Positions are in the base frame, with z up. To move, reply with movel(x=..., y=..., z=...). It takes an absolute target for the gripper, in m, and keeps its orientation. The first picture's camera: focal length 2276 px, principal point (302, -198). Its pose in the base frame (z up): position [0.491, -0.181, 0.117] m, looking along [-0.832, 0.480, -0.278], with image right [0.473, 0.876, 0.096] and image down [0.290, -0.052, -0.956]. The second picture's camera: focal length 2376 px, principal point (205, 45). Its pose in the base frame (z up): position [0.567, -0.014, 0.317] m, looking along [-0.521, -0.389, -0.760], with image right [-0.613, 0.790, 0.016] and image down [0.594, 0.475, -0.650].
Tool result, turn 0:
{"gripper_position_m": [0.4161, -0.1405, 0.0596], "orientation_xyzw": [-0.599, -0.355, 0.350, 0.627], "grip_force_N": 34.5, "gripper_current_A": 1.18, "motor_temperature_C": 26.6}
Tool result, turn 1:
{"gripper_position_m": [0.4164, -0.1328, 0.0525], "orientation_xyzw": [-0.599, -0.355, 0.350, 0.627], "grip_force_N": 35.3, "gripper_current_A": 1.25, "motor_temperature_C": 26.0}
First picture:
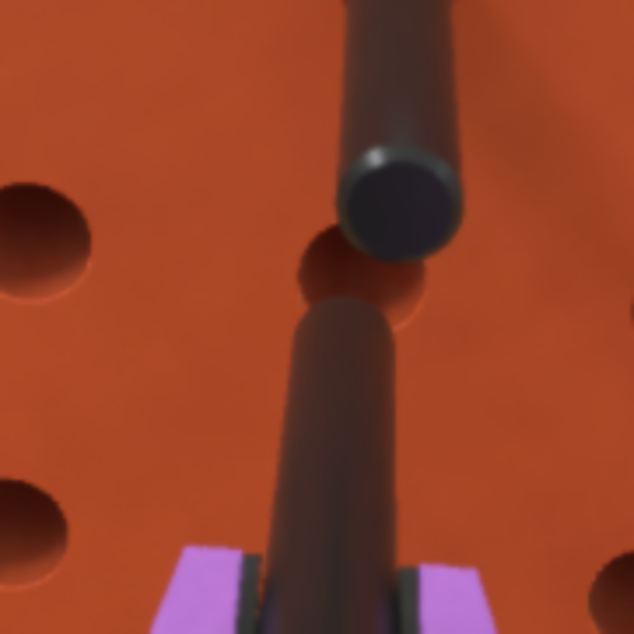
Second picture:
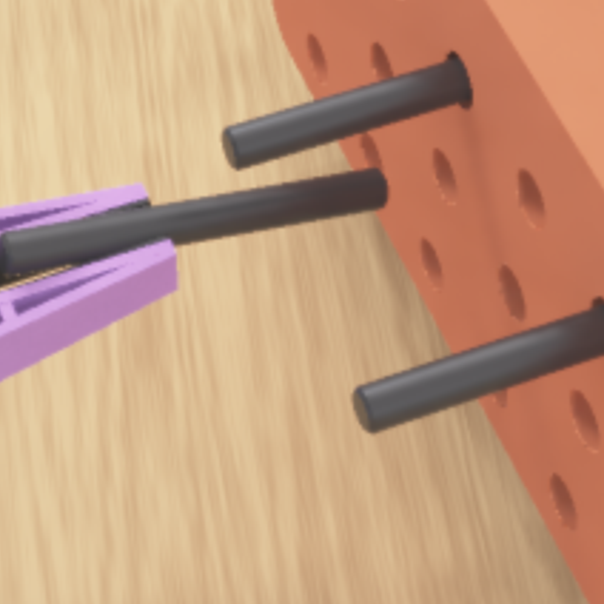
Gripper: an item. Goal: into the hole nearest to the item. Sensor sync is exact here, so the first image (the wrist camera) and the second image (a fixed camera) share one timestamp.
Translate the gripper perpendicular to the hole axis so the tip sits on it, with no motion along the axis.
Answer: movel(x=0.4169, y=-0.1319, z=0.0519)
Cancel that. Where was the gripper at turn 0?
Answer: [0.4161, -0.1405, 0.0596]
